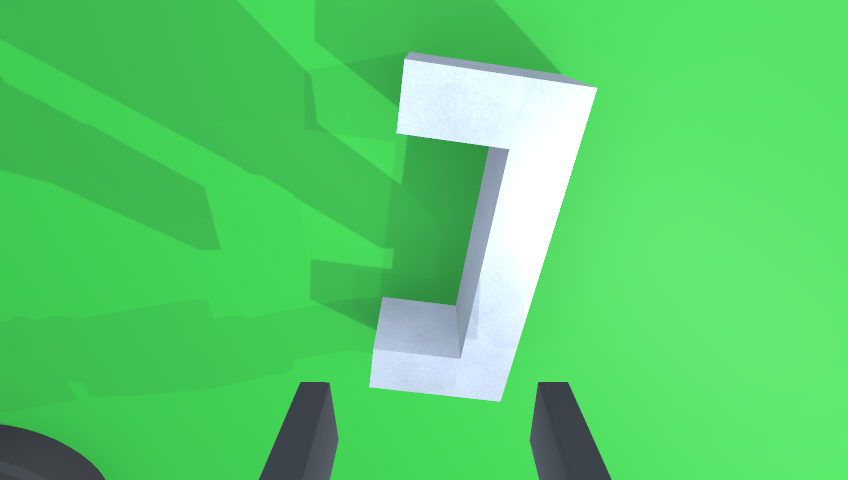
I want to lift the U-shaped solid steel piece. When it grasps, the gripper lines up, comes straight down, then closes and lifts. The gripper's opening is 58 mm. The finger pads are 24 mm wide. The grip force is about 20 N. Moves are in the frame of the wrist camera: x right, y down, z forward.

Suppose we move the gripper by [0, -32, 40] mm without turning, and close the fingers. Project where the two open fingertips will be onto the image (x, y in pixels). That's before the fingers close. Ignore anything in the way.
[355, 288] and [505, 287]

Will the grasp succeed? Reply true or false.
false

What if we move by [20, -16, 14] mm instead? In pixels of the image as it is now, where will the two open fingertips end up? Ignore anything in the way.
[403, 345] and [583, 344]

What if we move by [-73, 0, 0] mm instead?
[85, 412] and [282, 412]

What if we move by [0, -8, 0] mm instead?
[334, 386] and [533, 385]

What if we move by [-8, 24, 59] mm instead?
[345, 411] and [480, 411]

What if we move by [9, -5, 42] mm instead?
[381, 354] and [529, 354]
